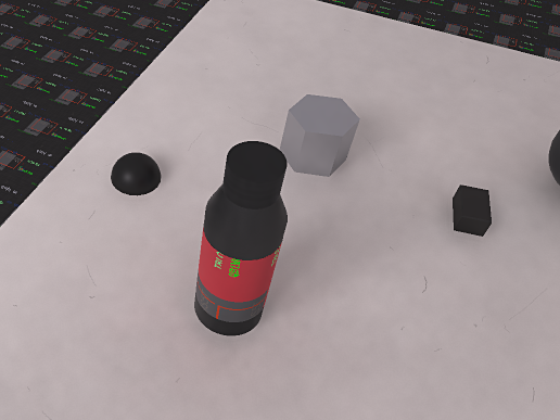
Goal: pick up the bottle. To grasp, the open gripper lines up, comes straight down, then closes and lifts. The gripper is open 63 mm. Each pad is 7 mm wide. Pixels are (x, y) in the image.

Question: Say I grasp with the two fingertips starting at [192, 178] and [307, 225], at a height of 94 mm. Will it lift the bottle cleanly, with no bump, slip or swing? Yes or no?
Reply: Yes
